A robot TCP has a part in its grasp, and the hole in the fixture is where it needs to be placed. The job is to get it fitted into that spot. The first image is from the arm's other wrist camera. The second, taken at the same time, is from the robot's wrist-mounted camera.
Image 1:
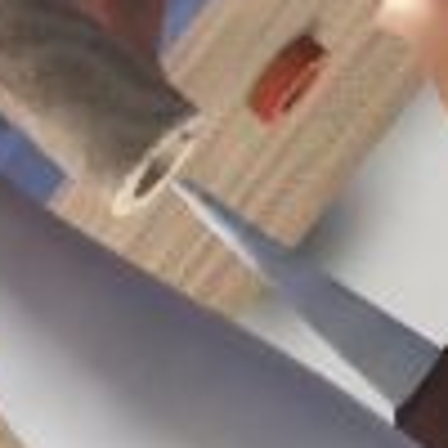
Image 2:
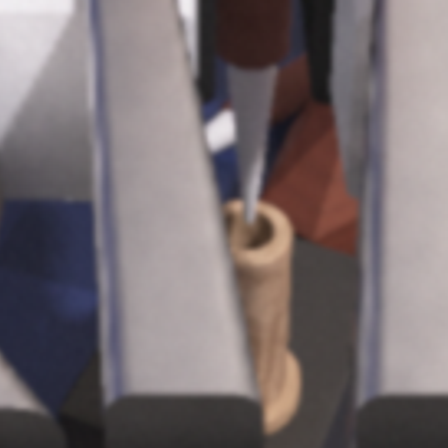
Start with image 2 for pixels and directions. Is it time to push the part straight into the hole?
Yes. It's lined up and straight, so guide it straight in.
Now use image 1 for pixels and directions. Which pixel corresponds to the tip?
(174, 178)
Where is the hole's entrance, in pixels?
(161, 165)
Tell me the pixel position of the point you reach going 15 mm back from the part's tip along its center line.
(312, 294)
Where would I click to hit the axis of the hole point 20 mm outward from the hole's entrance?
(346, 320)
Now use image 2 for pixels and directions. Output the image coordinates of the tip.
(249, 219)
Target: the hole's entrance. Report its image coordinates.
(247, 229)
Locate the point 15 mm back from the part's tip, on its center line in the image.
(250, 127)
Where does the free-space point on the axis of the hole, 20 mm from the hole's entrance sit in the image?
(249, 105)
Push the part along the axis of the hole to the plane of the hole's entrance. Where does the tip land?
(248, 228)
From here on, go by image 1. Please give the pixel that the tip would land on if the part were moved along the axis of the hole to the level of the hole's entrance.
(161, 167)
